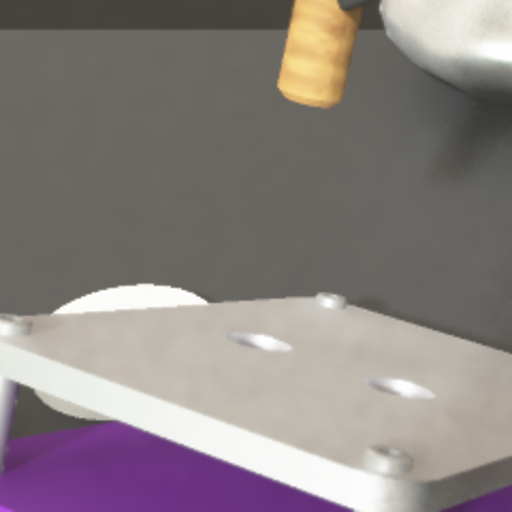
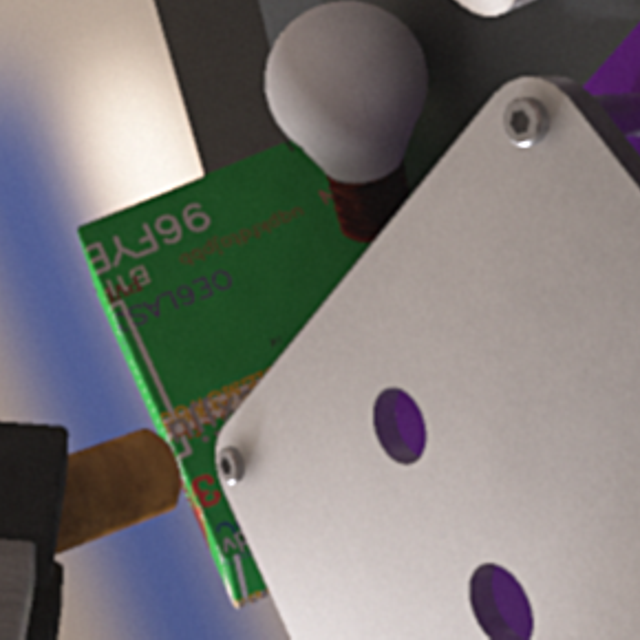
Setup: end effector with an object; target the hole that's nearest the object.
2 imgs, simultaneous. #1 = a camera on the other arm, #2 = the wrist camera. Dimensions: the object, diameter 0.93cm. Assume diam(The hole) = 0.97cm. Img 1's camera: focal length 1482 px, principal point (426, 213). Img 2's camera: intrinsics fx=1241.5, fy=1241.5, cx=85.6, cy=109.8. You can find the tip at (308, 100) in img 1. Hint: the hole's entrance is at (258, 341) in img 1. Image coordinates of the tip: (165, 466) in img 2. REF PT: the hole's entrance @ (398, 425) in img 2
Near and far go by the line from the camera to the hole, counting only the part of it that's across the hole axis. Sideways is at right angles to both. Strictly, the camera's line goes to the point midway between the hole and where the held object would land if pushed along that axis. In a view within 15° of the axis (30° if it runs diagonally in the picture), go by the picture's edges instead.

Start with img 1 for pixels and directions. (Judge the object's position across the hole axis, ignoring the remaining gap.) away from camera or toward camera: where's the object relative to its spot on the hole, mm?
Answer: away from camera, 1.5 mm
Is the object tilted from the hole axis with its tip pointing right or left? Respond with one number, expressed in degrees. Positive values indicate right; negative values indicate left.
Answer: -0.5
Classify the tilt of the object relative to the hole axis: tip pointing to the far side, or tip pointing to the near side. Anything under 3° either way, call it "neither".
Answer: Far side
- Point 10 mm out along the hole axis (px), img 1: (272, 273)
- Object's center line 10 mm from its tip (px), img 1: (323, 31)
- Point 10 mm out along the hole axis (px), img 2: (337, 439)
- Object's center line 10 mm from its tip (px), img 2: (86, 494)
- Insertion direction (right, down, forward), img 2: [0.87, -0.04, 0.48]
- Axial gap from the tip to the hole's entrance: 35.0 mm
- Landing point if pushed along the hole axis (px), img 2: (401, 414)
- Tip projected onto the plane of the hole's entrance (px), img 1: (259, 339)
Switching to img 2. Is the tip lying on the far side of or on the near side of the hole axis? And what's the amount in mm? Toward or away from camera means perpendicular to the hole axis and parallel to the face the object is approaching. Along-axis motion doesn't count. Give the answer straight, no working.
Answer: Near side, 0.9 mm
